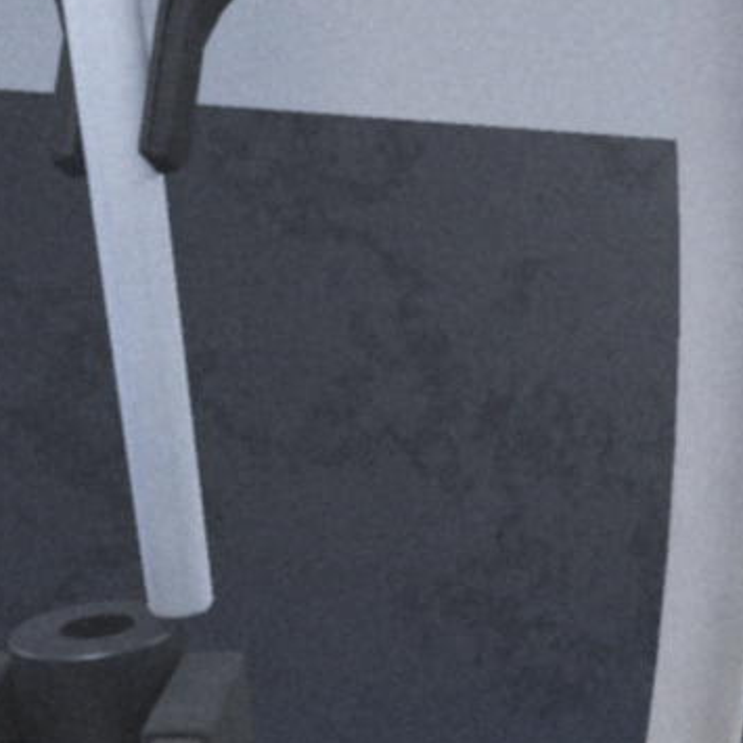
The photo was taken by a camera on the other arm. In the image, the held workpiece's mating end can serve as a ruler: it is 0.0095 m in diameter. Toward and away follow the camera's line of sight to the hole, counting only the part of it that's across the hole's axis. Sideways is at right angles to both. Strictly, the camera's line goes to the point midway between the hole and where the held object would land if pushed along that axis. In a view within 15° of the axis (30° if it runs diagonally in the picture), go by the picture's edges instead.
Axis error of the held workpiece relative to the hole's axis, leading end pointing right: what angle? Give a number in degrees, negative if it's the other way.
2
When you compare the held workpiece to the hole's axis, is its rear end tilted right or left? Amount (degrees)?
left, 2°
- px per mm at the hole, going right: 7.0
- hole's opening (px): (97, 625)
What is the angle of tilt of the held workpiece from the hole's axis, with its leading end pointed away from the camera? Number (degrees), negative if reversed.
-1
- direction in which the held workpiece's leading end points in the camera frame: [0.04, 0.96, 0.28]
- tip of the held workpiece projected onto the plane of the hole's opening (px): (182, 619)
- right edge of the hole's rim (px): (135, 621)
